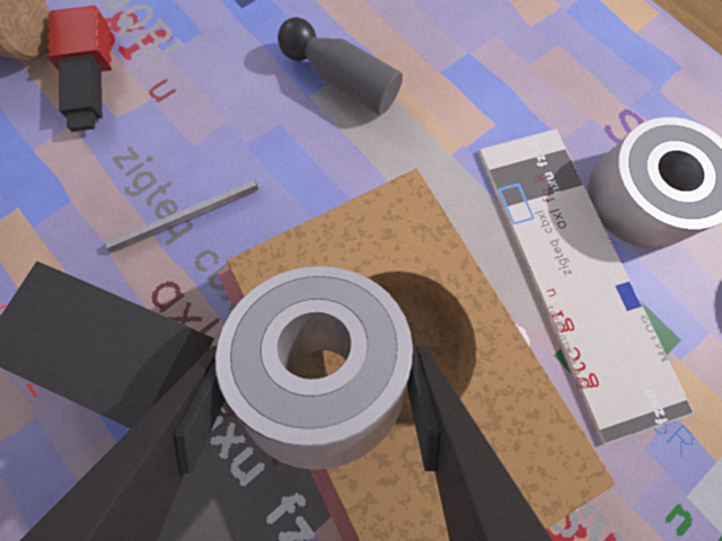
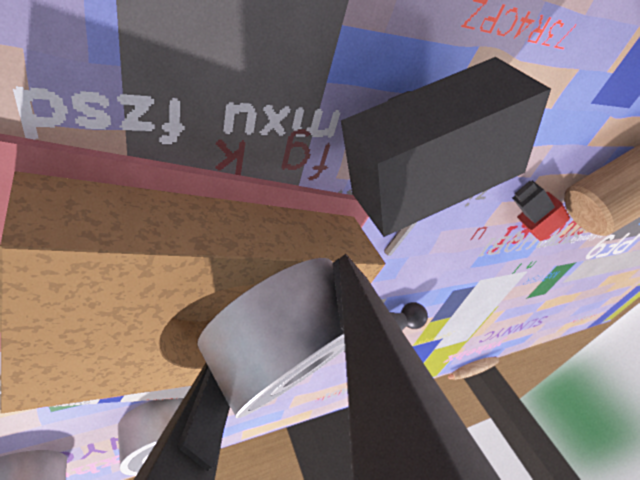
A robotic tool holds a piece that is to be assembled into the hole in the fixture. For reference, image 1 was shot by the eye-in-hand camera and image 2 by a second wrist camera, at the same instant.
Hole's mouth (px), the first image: [398, 345]
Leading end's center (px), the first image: [321, 379]
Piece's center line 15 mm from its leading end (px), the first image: [316, 354]
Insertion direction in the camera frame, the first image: [-0.02, 0.27, 0.96]
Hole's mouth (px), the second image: [231, 330]
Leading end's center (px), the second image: [269, 305]
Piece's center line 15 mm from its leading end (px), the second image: [298, 351]
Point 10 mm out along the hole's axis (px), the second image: [239, 357]
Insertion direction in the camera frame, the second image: [-0.38, -0.68, 0.63]
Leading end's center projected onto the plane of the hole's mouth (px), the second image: [260, 282]
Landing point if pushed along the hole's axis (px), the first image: [323, 380]
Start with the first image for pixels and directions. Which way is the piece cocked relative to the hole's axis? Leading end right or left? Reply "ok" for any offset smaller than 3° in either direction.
ok
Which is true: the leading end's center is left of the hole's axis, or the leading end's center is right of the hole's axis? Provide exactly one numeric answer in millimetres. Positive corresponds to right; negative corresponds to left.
-21
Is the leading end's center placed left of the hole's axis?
Yes
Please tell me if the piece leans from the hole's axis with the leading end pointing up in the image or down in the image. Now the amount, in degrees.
20° down
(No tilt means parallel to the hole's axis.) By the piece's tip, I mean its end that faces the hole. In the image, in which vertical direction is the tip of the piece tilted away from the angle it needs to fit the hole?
Down
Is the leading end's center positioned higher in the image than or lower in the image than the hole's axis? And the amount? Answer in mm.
10 mm lower
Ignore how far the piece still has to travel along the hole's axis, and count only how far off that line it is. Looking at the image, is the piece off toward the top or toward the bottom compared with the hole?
It's off toward the bottom of the image.
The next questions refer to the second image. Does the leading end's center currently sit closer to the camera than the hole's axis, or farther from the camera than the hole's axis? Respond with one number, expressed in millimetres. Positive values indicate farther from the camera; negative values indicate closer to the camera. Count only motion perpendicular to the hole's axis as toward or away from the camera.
-19
